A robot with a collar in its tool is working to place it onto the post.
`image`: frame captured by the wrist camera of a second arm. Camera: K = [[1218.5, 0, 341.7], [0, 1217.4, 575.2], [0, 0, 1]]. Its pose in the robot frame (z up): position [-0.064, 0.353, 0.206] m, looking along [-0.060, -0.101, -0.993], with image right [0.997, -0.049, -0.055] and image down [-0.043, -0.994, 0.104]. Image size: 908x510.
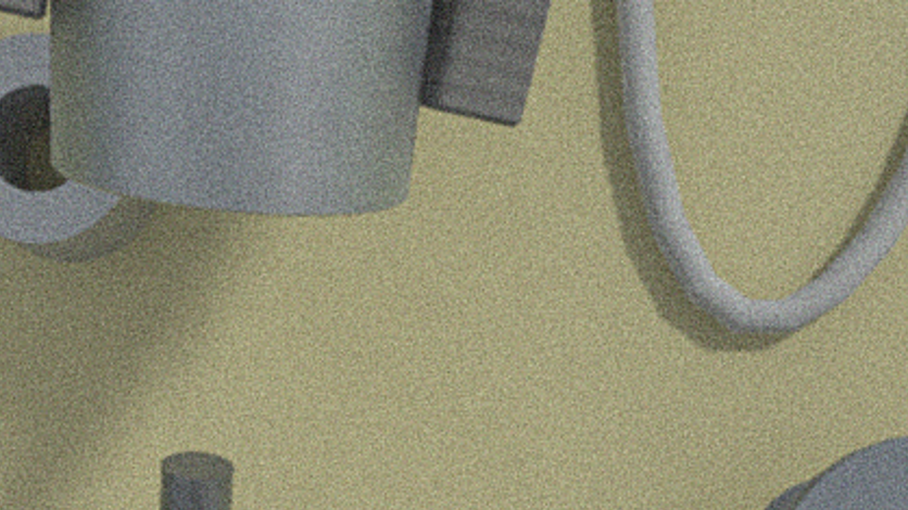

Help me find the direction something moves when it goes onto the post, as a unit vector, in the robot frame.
[-0.17, -0.92, -0.36]
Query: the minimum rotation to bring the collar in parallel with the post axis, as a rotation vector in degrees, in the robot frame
[0, 0, 0]
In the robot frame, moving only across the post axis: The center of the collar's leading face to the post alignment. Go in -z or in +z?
+z
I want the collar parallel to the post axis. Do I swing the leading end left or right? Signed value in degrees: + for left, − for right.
0
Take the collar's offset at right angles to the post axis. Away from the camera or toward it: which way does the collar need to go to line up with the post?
toward
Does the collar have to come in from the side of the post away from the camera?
Yes
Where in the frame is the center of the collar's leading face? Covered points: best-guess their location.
(232, 178)
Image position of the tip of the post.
(197, 465)
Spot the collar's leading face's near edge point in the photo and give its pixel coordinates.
(232, 213)
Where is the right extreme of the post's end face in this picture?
(234, 467)
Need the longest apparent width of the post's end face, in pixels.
73 px
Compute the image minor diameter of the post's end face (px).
28 px
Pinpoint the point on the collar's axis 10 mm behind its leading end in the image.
(240, 52)
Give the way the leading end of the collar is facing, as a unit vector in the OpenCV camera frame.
[-0.10, 0.88, 0.46]
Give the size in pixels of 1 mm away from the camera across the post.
4.1
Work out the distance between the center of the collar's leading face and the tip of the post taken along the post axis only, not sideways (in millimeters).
25.6 mm
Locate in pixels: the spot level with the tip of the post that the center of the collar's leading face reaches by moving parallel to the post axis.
(216, 453)
